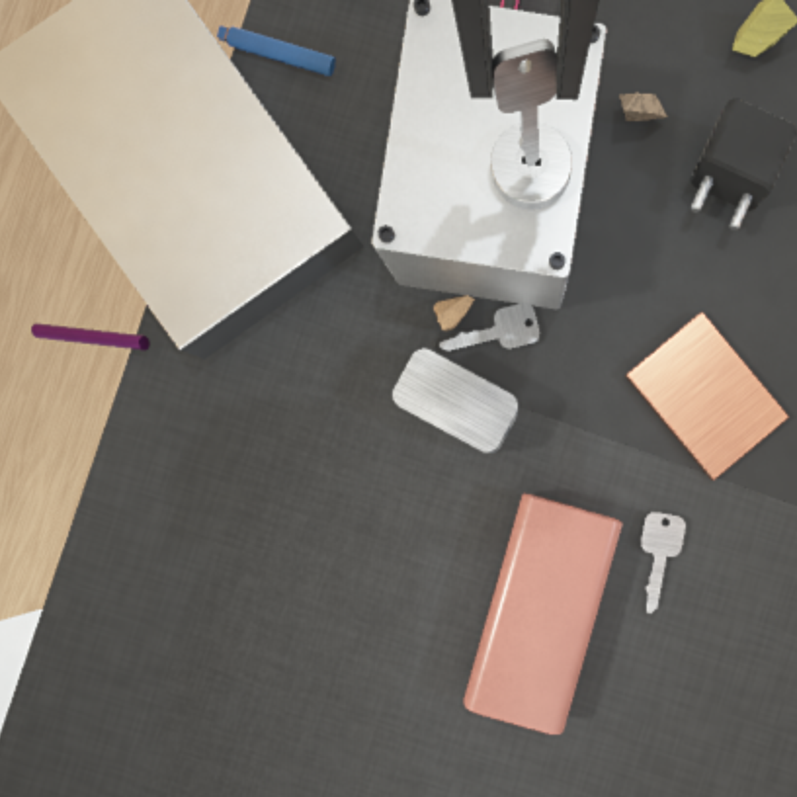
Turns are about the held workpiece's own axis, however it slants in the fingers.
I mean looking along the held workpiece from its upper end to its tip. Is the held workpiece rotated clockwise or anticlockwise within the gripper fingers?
anticlockwise
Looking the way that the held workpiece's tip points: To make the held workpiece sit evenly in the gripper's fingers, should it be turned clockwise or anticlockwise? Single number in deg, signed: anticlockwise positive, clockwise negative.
-15
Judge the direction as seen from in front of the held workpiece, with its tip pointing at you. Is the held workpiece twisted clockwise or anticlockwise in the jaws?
clockwise
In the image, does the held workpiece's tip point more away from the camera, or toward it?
away
